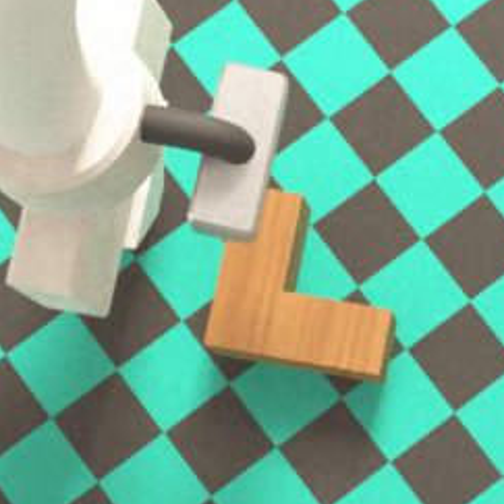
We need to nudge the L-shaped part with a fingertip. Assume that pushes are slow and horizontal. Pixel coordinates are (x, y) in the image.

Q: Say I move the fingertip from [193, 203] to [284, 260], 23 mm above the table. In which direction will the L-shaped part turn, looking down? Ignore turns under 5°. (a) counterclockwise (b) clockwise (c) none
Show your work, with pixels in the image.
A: In the image, it goes mostly right.
The center of mass is at [289, 300]. Projected to the push's height, it's at [286, 296].
The push's line passes above the center of mass.
Pushing right, above the center of mass, turns it clockwise.
Answer: b
